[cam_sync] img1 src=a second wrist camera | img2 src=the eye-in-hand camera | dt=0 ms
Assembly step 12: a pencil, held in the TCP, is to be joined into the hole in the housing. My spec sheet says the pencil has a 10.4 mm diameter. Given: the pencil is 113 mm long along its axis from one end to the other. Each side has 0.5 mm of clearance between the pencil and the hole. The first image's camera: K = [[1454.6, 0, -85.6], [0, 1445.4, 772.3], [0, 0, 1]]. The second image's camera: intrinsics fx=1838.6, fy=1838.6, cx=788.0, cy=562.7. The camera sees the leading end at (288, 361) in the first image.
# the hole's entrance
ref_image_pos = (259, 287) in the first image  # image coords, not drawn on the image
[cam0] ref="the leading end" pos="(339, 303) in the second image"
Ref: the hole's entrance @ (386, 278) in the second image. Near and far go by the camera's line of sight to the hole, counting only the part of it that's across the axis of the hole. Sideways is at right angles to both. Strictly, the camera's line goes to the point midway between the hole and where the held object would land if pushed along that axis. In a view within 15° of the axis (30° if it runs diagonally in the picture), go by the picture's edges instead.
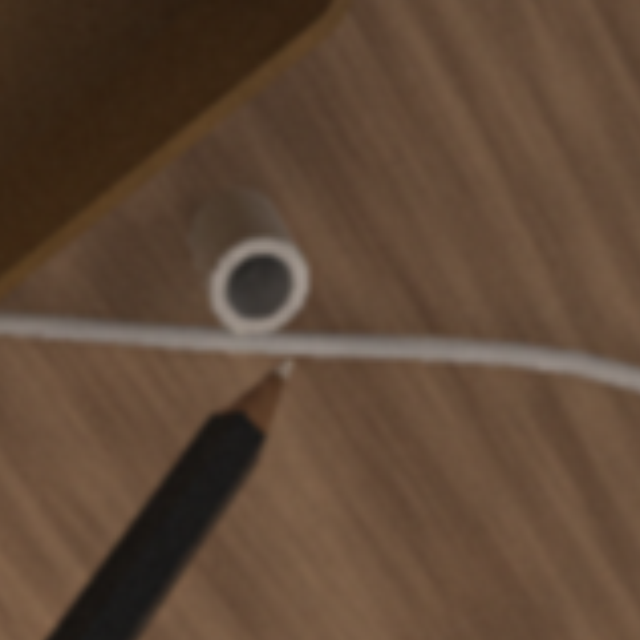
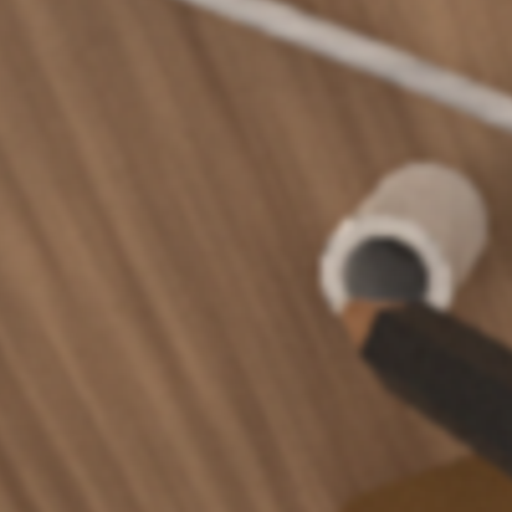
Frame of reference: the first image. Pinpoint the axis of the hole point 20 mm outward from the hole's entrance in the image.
(278, 328)
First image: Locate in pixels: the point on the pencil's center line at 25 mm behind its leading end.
(226, 449)
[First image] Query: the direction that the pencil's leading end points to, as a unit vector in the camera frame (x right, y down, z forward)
[0.50, -0.67, 0.54]
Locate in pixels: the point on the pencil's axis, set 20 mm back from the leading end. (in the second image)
(400, 341)
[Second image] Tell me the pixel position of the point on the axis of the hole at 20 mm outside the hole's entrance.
(351, 324)
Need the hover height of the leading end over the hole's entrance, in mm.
24.7 mm
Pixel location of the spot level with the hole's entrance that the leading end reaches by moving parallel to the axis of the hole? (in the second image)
(383, 249)
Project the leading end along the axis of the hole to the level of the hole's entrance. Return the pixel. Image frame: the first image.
(264, 308)
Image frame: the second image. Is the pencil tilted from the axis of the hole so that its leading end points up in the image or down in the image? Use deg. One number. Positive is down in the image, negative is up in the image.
2
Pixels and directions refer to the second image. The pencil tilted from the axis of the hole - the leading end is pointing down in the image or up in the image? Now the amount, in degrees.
down, 2 deg
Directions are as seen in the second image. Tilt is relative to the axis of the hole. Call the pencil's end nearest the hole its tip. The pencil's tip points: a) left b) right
a
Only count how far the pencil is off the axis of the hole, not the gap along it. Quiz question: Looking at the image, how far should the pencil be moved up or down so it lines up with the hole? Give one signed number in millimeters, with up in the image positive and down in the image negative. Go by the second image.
-3.8 mm
